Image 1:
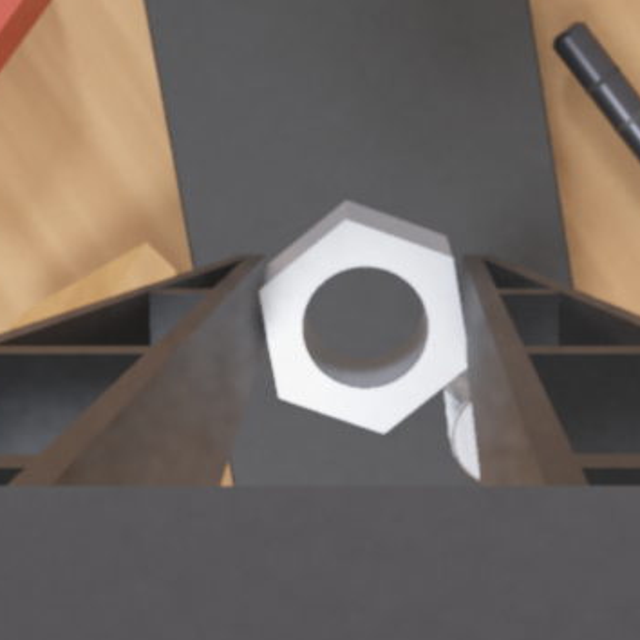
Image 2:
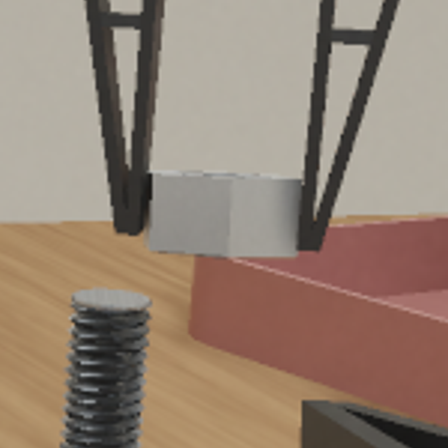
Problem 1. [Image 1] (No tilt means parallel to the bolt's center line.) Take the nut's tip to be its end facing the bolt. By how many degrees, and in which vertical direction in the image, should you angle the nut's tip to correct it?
7° down

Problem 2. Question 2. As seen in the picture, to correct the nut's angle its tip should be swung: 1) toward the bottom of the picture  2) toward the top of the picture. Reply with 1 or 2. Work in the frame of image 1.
1

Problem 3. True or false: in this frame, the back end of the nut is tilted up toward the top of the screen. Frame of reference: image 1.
False

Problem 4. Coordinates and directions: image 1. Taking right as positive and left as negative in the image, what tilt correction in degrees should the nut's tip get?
2°

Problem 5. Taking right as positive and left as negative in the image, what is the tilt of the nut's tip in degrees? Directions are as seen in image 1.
-2°

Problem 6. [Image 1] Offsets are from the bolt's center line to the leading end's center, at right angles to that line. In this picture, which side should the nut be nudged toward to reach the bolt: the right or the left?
It should be nudged toward the right.

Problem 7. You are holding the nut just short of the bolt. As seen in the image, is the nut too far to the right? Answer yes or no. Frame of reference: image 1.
No

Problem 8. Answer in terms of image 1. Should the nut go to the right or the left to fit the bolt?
It should go to the right.

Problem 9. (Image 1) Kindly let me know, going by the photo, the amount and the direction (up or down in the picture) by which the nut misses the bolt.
Up, 17.5 mm

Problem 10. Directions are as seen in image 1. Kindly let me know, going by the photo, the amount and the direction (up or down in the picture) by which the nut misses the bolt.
Up, 17.5 mm

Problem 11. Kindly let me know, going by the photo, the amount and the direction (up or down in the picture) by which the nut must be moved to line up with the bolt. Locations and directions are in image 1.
Down, 17.5 mm
